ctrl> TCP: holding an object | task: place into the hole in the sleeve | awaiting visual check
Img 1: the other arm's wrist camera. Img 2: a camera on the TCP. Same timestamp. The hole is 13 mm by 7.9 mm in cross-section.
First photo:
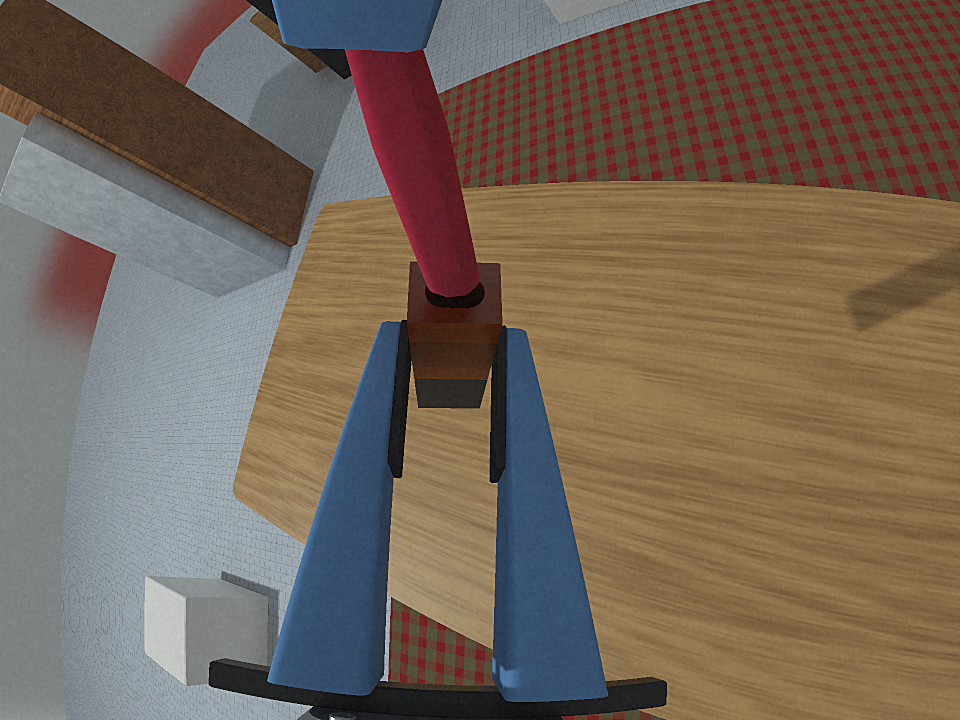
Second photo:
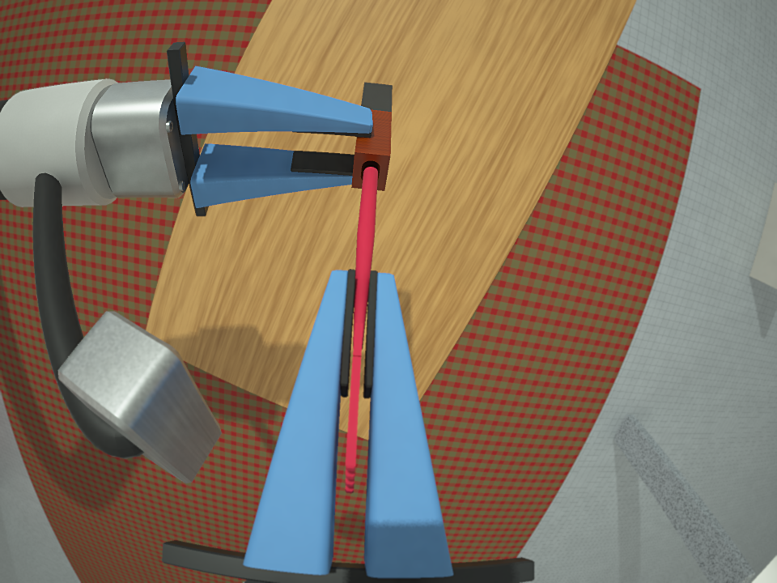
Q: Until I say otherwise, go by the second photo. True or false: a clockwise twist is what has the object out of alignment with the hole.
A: False
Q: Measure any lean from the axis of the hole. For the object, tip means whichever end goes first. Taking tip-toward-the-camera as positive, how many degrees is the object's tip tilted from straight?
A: -10 degrees
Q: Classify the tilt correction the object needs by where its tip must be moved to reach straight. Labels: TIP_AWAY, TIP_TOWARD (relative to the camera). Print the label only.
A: TIP_TOWARD
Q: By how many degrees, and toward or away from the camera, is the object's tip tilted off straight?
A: 10 degrees, away from the camera.
